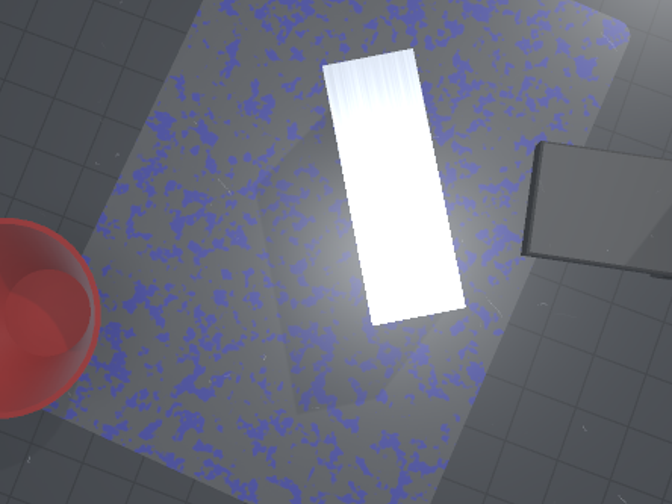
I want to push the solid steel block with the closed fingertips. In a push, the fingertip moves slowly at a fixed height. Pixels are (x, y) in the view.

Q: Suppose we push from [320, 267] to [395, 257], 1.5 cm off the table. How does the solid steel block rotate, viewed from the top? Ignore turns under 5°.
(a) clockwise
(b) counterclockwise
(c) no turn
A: b

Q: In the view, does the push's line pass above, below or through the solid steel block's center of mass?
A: Below it

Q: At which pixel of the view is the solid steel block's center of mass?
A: [393, 194]
